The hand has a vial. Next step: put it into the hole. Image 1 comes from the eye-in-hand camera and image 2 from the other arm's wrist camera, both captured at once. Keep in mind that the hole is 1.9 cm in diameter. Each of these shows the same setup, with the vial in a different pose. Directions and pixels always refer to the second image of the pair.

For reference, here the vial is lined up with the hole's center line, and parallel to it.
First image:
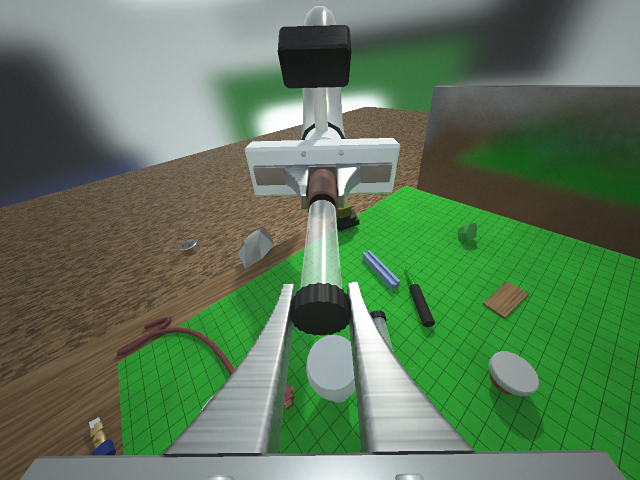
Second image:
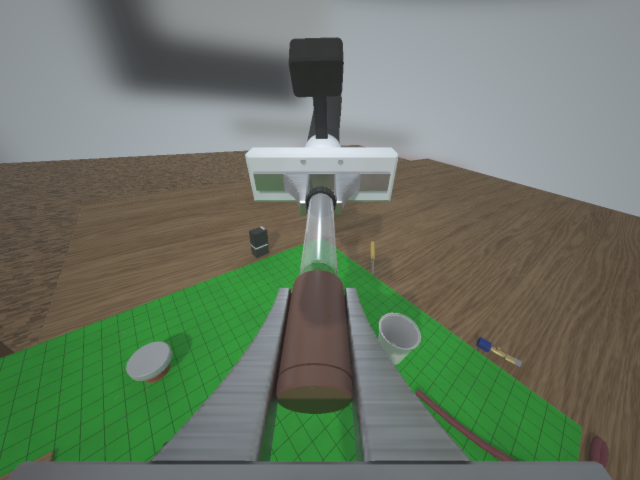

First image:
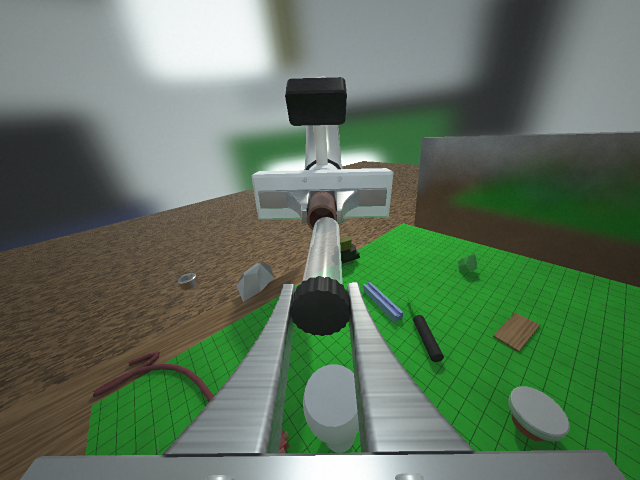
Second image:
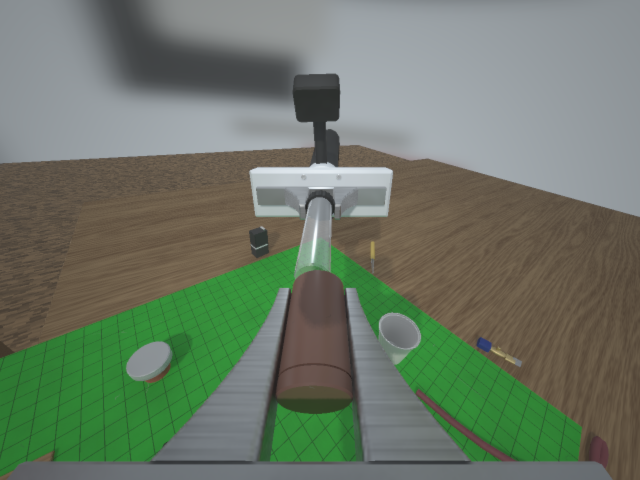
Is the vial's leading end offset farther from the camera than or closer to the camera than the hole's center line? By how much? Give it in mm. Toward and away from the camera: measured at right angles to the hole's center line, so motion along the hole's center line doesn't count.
3.7 mm farther
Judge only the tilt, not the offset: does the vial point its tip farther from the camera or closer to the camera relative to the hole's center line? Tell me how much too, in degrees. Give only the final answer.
0°
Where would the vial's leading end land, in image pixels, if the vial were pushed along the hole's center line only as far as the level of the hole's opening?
(311, 292)

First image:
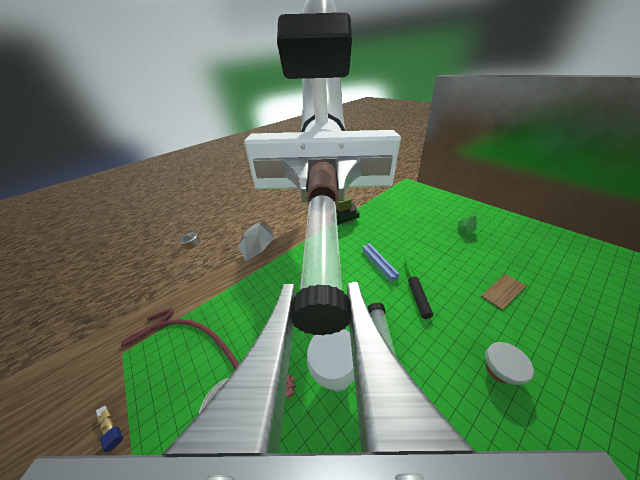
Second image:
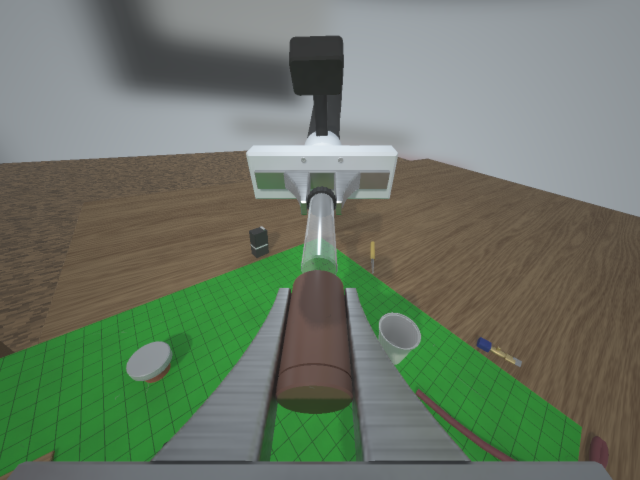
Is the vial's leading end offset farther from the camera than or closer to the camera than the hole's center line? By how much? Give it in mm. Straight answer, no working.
0.0 mm
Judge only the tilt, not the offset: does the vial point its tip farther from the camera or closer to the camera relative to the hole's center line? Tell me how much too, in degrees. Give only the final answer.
1° closer
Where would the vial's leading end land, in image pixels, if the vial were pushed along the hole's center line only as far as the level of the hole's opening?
(318, 287)
